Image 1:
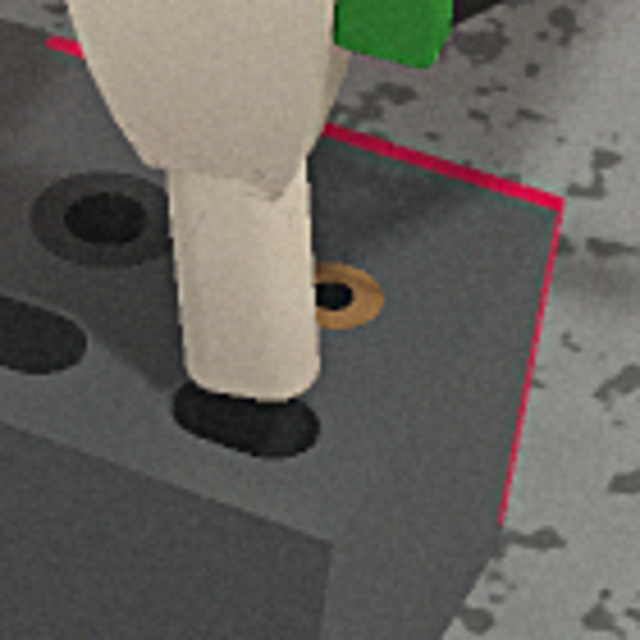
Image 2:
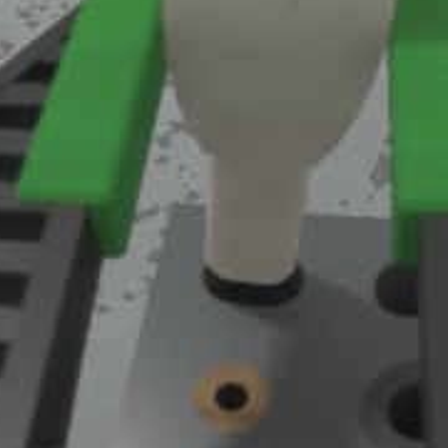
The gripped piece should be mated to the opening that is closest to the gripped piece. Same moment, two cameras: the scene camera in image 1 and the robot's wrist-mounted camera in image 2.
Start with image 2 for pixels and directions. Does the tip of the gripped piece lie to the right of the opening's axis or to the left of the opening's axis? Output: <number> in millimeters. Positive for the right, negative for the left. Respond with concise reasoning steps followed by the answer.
Tip at (250, 260), opening at (253, 275)
Gap along the axis ≈ 3.9 mm
Pushed straight in, it lands at (252, 279)
Its miss has a component of 1.0 px to the left
Scale that way ≈ 8.6 px/mm
Offset = 1.0 / 8.6 = 0.1 mm
So: -0.1
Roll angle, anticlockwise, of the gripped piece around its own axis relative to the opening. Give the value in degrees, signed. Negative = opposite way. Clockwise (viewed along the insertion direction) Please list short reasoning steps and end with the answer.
Across its tip, its midline runs from (207, 255) to (292, 264)
Matched to the opening, that would run from (208, 252) to (292, 267)
So it's rolled about 4° anticlockwise
So: 4
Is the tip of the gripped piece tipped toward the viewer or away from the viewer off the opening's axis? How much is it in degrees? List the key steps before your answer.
If it were straight, the gripped piece would be seen about 36° from end-on
It's seen about 37° from end-on
Its rear end leans 37 - 36 = 1° away from the viewer, so its tip points toward the viewer
So: toward, 1°
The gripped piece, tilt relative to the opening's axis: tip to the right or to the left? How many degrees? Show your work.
Tip at (250, 260)
30 mm back along its center line: (271, 60)
If it were straight, that would be at (222, 65)
The difference has a component of 49.1 px to the right
At about 11.05 px/mm, that's 49.1 / 11.05 = 4.4 mm
Its rear end leans asin(4.4 / 30) = 8° that way, so its tip points to the left
So: left, 8°
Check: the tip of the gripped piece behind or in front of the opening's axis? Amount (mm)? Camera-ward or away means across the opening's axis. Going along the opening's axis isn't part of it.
in front, 0.5 mm
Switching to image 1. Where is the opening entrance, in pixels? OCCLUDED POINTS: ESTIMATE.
(245, 413)
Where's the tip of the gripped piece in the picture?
(252, 370)
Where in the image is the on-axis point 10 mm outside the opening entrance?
(256, 310)
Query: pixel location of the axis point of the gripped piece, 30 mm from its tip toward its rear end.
(223, 30)
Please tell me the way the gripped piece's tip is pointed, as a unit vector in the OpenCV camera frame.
[0.14, 0.68, 0.72]
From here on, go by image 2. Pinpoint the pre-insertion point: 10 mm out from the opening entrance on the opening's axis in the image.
(245, 223)
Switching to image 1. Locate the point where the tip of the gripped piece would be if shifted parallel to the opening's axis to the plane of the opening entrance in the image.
(248, 409)
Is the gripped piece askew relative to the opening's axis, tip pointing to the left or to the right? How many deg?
right, 9°
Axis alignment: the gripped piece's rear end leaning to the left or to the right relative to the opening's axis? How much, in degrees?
left, 9°
